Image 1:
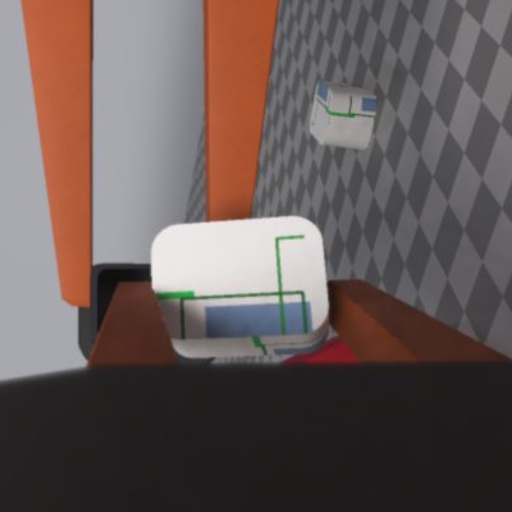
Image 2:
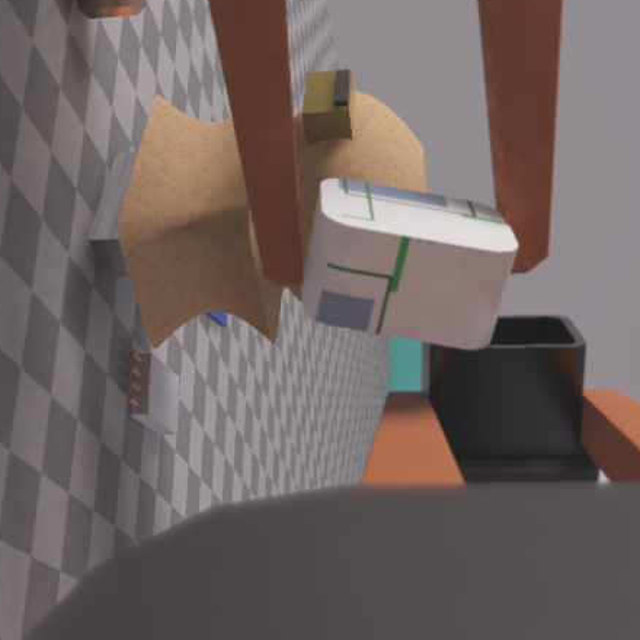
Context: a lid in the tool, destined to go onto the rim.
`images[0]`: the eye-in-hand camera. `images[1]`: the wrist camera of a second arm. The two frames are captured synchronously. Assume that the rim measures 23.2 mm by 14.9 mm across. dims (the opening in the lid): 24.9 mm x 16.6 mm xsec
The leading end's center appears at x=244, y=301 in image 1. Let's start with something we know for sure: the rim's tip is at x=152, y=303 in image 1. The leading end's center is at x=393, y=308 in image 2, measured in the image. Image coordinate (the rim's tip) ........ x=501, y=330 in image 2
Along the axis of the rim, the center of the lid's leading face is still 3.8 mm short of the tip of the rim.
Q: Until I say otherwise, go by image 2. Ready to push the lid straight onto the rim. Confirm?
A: No. Swing the lid's rear end 12.5 degrees to the left and 6.3 degrees away from the viewer, pivoting on its leading end. Move the lid 0.016 m to the right and 0.002 m away from the viewer. Then push it straight on.
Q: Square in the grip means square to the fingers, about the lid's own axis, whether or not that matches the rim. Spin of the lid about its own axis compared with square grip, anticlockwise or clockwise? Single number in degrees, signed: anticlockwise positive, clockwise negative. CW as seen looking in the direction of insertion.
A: -1.2
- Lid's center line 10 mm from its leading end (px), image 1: x=239, y=286
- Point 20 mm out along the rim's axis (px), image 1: x=155, y=290
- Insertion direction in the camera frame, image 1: [0.08, 0.23, 0.97]
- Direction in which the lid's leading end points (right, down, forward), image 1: [0.27, 0.35, 0.89]
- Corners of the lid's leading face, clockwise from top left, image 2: x=301, y=266, x=473, y=296, x=494, y=354, x=301, y=322
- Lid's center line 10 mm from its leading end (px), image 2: x=407, y=248
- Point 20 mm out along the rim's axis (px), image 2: x=506, y=202
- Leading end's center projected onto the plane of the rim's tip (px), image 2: x=392, y=332
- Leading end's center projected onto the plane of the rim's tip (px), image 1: x=242, y=303
